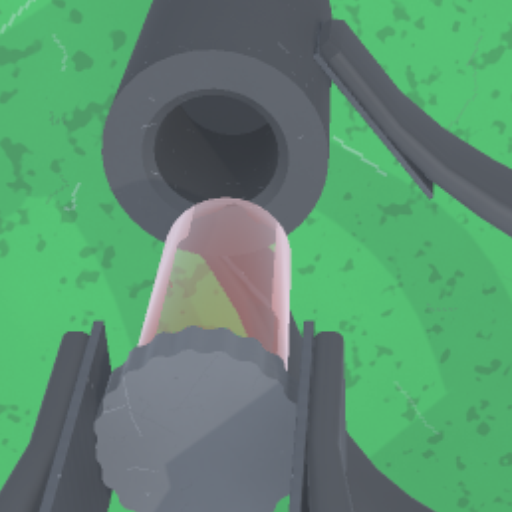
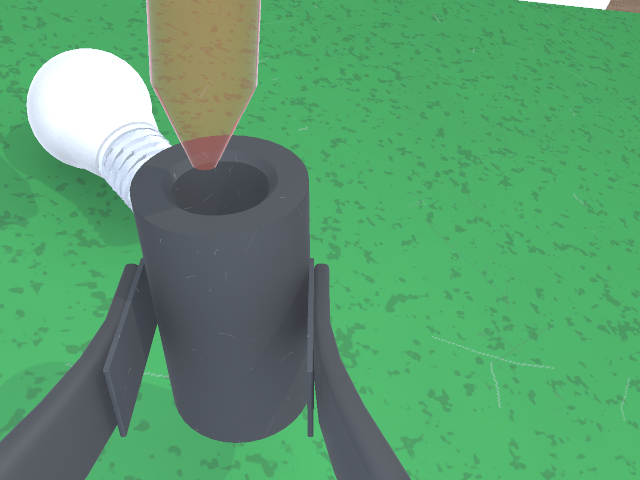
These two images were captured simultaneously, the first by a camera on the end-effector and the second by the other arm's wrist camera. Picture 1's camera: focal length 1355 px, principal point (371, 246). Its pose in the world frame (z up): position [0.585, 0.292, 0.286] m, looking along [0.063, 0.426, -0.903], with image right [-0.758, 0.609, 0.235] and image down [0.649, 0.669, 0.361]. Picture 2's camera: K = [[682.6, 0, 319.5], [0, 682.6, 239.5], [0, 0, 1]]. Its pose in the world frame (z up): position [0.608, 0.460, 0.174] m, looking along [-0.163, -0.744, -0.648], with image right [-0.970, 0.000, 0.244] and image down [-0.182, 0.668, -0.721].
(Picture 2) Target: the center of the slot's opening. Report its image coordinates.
(220, 180)
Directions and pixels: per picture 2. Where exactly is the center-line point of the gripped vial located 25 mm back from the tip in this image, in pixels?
(204, 22)
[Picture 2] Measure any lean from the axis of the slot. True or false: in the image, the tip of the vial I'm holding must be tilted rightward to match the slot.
True
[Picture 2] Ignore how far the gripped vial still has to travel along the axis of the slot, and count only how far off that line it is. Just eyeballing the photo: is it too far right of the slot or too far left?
It's too far left.
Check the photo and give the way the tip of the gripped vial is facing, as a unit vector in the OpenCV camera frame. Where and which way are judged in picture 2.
[-0.10, 0.82, 0.57]
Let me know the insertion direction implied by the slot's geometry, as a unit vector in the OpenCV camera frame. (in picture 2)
[0.00, 0.77, 0.63]
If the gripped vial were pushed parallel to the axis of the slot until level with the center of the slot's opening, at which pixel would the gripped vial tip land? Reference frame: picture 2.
(209, 201)
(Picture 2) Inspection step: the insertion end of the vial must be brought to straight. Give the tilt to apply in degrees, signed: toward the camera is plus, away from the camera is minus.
-3°
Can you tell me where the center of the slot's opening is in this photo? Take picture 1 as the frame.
(215, 157)
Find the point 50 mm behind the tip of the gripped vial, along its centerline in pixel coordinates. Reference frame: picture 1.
(210, 372)
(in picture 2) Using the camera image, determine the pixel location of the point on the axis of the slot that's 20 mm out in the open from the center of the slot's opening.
(209, 84)
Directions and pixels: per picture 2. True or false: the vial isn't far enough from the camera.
True
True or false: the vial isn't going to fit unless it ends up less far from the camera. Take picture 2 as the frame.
False
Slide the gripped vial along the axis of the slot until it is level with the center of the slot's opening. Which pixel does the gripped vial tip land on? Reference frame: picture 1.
(237, 193)
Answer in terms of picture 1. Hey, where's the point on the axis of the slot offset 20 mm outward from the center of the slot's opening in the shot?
(203, 218)
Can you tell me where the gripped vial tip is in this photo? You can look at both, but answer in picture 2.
(204, 164)
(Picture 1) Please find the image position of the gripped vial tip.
(233, 217)
